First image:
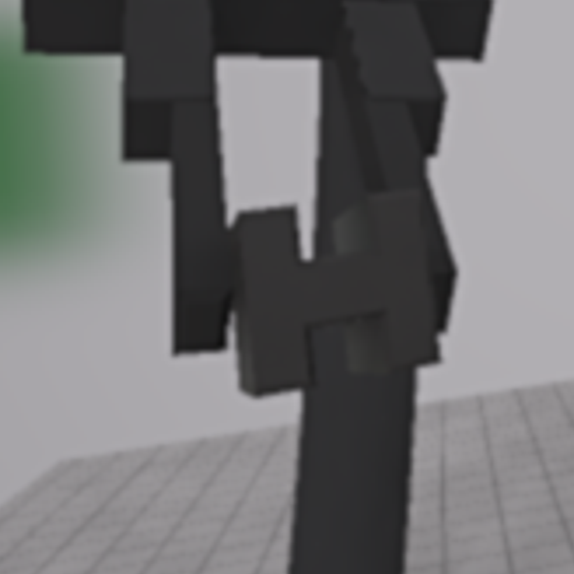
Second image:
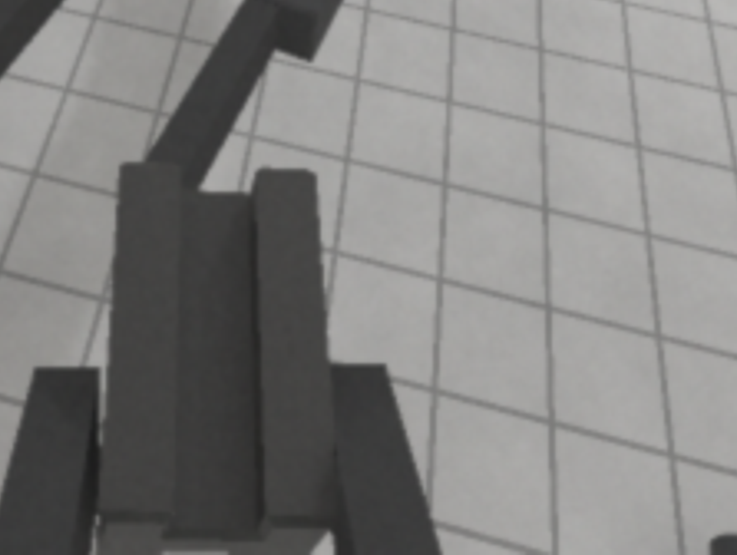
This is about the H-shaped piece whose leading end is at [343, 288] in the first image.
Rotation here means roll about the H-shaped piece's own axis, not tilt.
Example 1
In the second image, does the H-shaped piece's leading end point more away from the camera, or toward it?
Away

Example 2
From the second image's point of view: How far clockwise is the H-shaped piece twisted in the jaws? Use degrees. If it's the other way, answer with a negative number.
5
